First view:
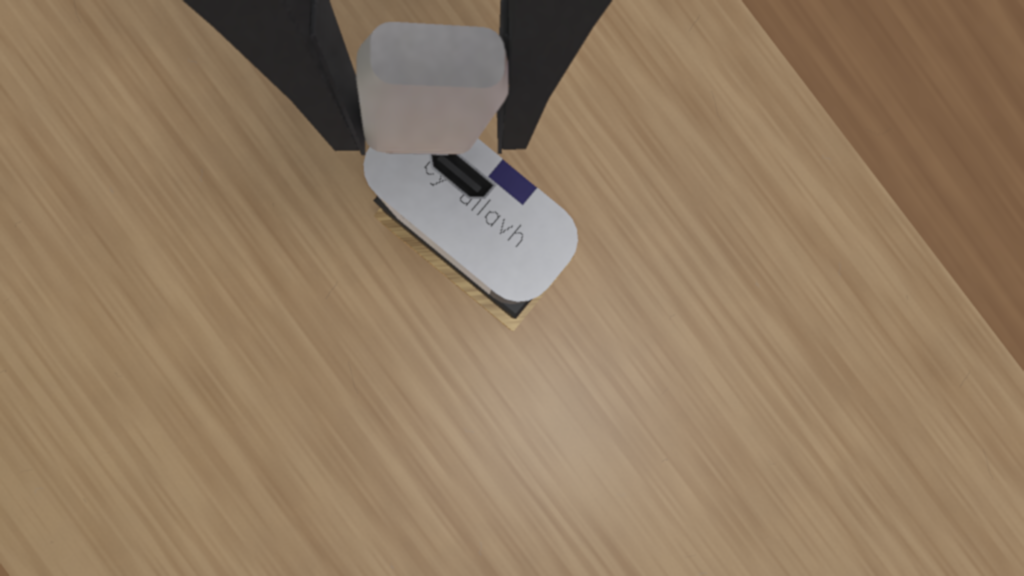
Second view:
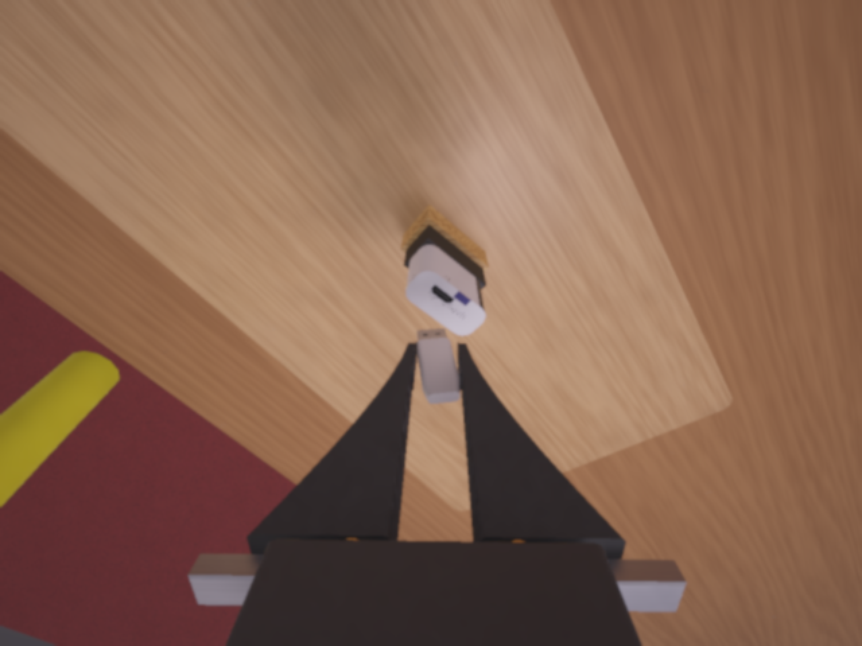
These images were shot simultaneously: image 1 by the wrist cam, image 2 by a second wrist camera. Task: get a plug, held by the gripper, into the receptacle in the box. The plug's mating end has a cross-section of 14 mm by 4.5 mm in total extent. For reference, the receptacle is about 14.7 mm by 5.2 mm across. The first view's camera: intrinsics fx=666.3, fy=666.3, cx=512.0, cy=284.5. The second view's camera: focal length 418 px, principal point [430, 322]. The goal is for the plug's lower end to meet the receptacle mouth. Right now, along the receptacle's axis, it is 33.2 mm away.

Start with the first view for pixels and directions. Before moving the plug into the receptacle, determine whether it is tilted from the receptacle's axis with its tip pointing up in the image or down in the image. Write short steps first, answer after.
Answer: Tip at [417, 140]
30 mm back along its center line: [429, 91]
If it were straight, that would be at [391, 73]
The difference has a component of 15.8 px down in the image
At about 8.38 px/mm, that's 15.8 / 8.38 = 1.9 mm
Its rear end leans asin(1.9 / 30) = 4° that way, so its tip points up in the image
Final answer: up
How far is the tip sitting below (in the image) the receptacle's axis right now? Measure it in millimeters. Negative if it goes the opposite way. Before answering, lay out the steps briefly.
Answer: Tip at [417, 140], receptacle at [459, 172]
Gap along the axis ≈ 33.2 mm
Pushed straight in, it lands at [432, 181]
Its miss has a component of 9.5 px down in the image
Scale that way ≈ 4.67 px/mm
Offset = 9.5 / 4.67 = 2.0 mm
Final answer: 2.0
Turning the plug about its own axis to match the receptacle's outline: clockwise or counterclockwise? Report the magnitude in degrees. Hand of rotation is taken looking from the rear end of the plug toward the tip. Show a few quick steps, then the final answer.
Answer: Across its tip, its midline runs from [373, 139] to [460, 141]
Matched to the receptacle, that would run from [383, 111] to [450, 169]
So it's rolled about 41° counterclockwise
Final answer: clockwise, 41 degrees
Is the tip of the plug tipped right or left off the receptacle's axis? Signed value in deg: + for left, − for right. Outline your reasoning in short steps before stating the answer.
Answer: Tip at [417, 140]
30 mm back along its center line: [429, 91]
If it were straight, that would be at [391, 73]
The difference has a component of 37.5 px right
At about 8.56 px/mm, that's 37.5 / 8.56 = 4.4 mm
Its rear end leans asin(4.4 / 30) = 8° that way, so its tip points left
Final answer: 8
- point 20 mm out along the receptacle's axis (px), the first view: [455, 148]
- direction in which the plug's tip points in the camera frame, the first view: [-0.19, -0.02, 0.98]
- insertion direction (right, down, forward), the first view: [-0.04, 0.05, 1.00]
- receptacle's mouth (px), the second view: [442, 295]
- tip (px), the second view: [430, 332]
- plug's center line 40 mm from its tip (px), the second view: [442, 392]
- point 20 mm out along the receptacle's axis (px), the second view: [442, 314]
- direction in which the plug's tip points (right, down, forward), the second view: [-0.13, -0.61, 0.78]
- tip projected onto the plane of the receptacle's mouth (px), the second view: [431, 298]
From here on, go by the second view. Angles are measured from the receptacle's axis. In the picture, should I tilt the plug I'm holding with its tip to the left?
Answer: No
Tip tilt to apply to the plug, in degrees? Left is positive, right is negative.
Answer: -8°
